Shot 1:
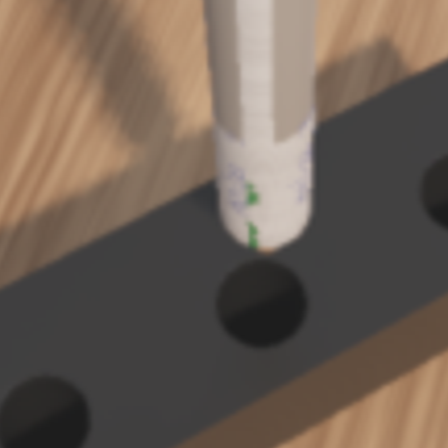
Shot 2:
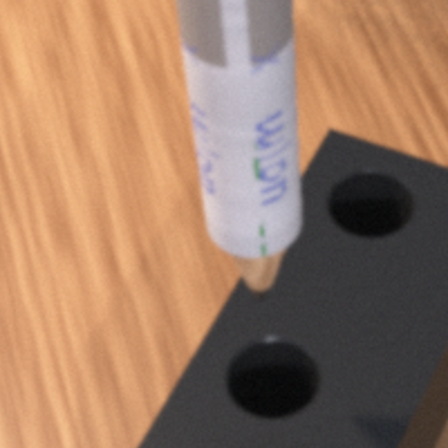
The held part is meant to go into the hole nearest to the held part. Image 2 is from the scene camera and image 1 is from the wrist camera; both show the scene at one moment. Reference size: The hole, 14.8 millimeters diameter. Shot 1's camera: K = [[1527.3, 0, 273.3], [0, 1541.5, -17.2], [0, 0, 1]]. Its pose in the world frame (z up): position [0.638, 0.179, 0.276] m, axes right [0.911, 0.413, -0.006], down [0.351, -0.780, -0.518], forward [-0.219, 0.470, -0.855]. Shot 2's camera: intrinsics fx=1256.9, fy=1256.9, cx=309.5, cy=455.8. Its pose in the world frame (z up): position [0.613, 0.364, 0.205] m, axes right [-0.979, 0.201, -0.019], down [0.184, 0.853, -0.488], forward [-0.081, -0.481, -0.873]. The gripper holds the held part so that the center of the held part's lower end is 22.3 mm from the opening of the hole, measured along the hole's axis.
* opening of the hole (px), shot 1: (261, 301)
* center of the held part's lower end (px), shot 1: (266, 250)
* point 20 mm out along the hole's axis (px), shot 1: (259, 256)
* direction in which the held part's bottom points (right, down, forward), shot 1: [0.01, 0.52, 0.86]
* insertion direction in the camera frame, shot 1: [0.01, 0.52, 0.86]
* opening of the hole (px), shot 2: (273, 377)
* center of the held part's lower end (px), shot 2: (261, 297)
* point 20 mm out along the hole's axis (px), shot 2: (267, 303)
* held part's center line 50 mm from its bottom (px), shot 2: (236, 25)
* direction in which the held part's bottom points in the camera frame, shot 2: [0.02, 0.49, 0.87]
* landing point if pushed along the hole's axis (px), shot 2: (268, 381)
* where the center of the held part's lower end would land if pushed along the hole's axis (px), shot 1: (267, 301)

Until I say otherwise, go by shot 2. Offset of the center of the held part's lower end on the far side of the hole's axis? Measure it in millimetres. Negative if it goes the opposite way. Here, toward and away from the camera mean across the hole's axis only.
-0.6

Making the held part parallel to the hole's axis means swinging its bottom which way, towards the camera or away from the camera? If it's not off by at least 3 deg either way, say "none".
none

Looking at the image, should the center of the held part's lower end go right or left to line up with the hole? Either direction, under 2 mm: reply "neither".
neither

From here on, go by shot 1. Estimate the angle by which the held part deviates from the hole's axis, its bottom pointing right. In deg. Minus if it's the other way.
0
